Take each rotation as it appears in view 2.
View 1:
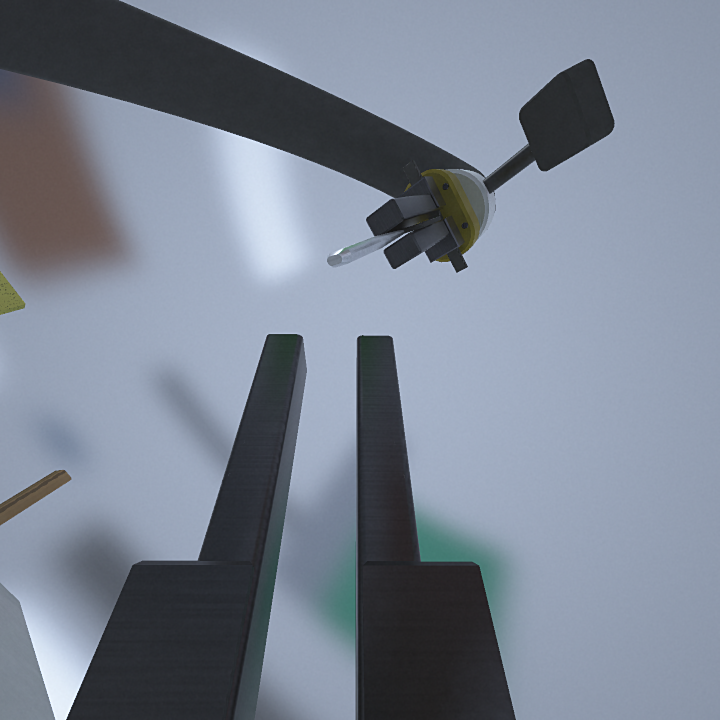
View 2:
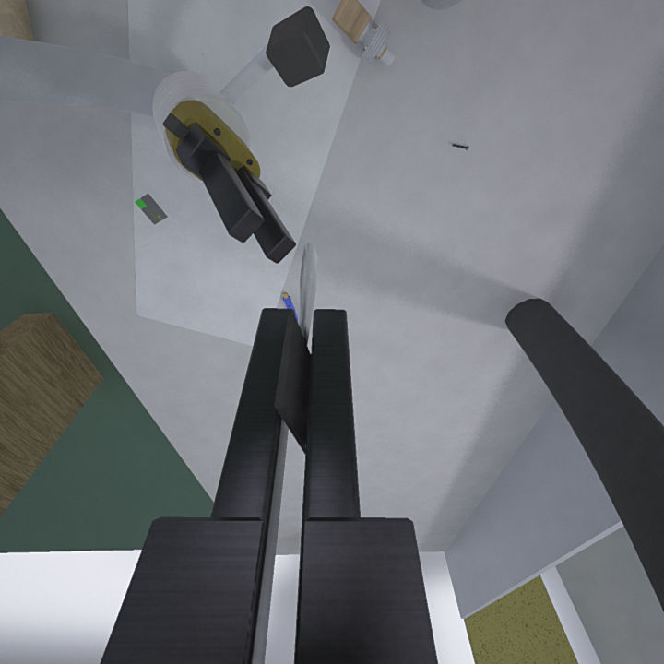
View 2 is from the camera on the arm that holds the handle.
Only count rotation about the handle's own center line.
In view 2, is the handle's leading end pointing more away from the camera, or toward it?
Away
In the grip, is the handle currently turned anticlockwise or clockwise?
Anticlockwise
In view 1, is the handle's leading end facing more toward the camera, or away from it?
Toward
